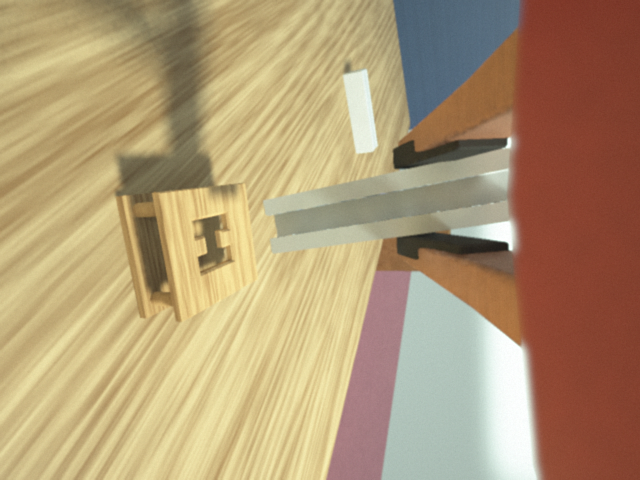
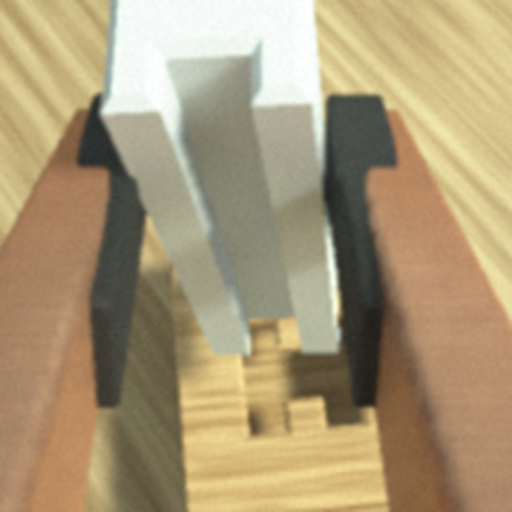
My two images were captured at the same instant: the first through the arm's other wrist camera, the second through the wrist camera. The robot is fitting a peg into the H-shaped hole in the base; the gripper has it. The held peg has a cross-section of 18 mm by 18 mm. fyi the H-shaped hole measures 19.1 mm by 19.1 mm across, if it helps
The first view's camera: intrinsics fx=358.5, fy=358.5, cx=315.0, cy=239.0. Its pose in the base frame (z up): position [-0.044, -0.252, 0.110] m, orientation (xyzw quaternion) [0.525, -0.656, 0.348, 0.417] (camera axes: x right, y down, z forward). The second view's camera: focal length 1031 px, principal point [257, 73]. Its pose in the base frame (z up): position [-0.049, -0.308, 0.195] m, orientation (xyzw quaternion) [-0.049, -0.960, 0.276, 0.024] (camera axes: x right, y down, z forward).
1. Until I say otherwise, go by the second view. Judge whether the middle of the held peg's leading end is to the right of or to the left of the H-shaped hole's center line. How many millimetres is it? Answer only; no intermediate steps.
Left, 5.4 mm
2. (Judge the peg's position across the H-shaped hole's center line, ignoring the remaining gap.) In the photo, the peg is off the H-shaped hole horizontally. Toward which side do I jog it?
The right side
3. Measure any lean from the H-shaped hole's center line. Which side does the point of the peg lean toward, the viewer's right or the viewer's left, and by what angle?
The viewer's right, 6°
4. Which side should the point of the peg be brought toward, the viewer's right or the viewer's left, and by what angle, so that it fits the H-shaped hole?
The viewer's left, 6°
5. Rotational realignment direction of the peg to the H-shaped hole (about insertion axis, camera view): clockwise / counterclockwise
counterclockwise
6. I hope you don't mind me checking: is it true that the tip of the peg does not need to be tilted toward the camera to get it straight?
No
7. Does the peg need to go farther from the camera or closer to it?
Closer to the camera, by 3.1 mm.
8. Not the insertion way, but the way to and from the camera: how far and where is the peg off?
3.1 mm too far from the camera
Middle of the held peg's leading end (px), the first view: [278, 225]
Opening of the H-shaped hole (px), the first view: [215, 241]
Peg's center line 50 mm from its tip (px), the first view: [422, 200]
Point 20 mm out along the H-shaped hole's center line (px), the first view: [260, 240]
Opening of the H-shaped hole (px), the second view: [299, 371]
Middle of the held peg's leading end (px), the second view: [275, 296]
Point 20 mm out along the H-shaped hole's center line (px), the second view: [306, 333]
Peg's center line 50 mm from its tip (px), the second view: [238, 144]
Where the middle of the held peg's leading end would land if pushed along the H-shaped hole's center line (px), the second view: [270, 348]
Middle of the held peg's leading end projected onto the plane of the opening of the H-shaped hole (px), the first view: [220, 228]
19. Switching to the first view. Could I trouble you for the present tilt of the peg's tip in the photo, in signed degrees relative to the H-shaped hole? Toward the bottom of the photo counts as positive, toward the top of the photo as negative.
+6°
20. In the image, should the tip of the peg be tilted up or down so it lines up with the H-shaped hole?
up
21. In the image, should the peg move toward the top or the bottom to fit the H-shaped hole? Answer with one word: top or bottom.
bottom
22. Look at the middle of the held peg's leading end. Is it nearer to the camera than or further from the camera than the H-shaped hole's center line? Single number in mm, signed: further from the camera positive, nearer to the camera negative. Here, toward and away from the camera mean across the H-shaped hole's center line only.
3.5
